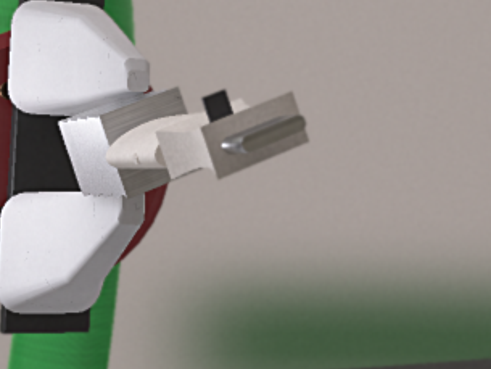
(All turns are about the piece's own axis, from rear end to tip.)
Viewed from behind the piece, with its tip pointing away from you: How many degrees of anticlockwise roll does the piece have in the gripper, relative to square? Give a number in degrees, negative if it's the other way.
-23
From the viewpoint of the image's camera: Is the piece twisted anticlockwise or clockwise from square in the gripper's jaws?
anticlockwise
